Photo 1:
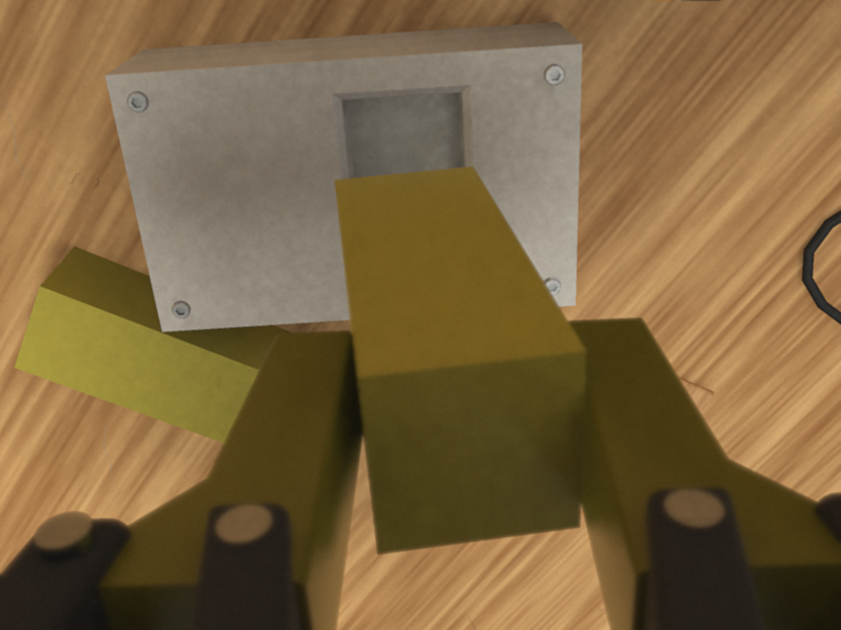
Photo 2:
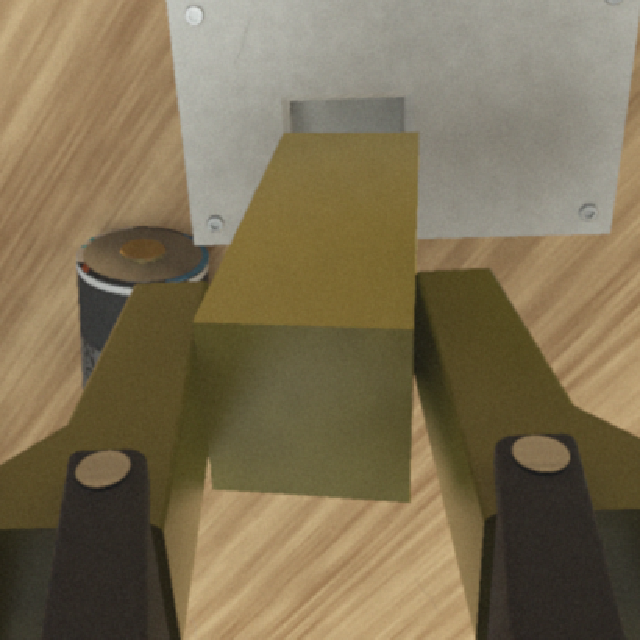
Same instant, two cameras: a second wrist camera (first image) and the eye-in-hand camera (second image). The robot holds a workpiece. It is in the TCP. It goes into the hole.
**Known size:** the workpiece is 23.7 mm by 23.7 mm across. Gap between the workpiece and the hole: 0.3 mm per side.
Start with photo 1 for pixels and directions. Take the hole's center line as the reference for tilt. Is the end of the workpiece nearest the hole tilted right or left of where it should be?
left
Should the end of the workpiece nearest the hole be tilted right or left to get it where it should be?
right
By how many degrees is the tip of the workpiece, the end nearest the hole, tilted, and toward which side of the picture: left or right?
6° to the left
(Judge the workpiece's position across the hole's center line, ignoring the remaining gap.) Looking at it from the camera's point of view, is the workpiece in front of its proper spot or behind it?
behind
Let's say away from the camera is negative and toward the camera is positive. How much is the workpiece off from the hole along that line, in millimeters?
-5 mm
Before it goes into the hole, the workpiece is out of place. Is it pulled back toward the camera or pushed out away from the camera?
Pushed out
